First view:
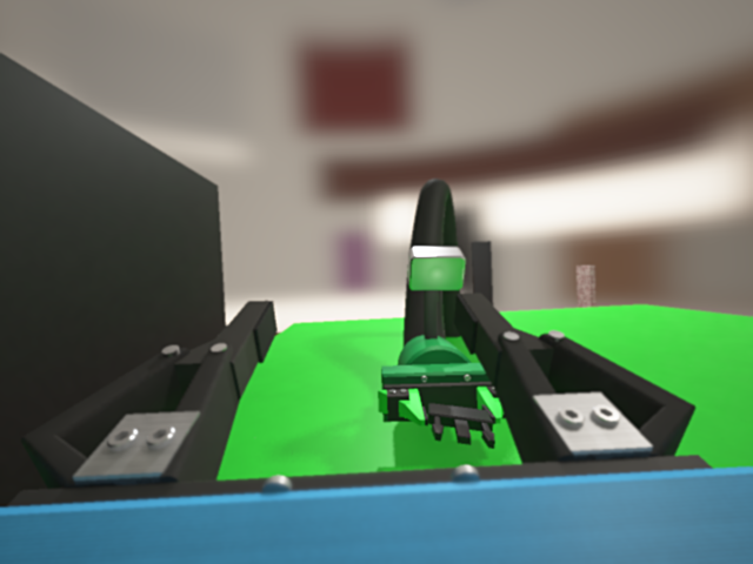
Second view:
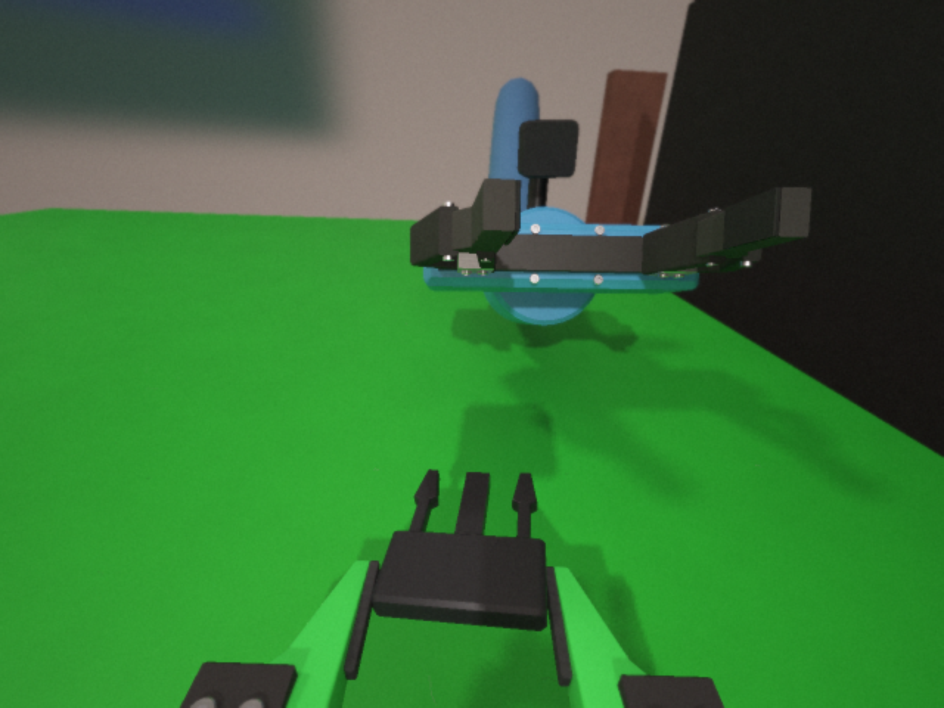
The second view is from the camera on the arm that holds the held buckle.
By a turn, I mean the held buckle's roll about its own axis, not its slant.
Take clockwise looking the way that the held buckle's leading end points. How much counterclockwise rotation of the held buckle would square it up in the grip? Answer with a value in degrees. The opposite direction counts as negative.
-6.5

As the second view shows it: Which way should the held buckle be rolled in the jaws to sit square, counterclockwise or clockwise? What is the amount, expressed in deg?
Clockwise, 6.5 degrees

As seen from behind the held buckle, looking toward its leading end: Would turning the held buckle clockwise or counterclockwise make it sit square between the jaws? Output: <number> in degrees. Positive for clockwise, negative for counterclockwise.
6.5

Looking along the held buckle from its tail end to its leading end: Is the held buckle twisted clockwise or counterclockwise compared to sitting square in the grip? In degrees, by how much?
Counterclockwise, 6.5 degrees

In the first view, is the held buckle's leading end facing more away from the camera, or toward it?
Toward
